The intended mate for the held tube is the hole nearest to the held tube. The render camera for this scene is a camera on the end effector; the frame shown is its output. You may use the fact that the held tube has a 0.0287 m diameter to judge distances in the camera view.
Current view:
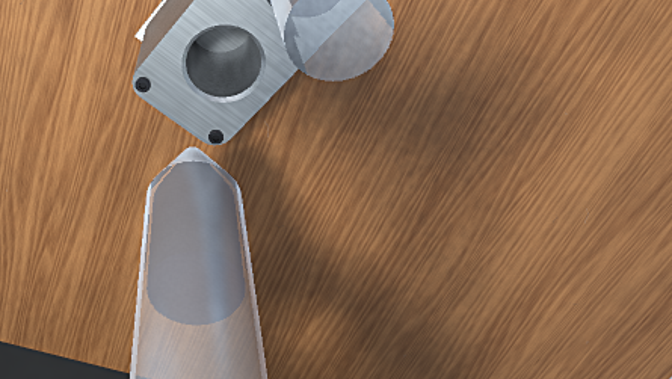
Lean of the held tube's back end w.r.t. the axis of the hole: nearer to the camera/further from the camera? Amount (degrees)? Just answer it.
further, 1 deg
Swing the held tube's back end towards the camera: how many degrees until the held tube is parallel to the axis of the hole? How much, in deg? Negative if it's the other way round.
+1
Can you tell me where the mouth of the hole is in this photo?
[223, 64]
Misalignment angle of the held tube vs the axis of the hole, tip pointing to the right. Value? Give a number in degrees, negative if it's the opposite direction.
-2
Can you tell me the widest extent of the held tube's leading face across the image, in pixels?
21 px
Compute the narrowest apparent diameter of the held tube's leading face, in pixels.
18 px
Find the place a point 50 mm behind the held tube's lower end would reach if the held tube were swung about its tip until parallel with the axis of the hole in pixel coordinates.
[189, 253]
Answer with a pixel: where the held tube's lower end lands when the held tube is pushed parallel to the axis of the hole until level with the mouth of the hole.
[194, 99]
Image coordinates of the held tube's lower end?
[192, 156]
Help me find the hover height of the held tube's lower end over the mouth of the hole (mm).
44 mm
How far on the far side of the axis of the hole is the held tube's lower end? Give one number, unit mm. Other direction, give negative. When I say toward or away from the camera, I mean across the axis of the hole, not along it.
+15
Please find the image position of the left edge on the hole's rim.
[185, 65]
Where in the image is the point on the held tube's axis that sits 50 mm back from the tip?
[195, 255]
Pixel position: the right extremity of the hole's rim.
[261, 64]
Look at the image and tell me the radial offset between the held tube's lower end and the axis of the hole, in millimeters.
19 mm
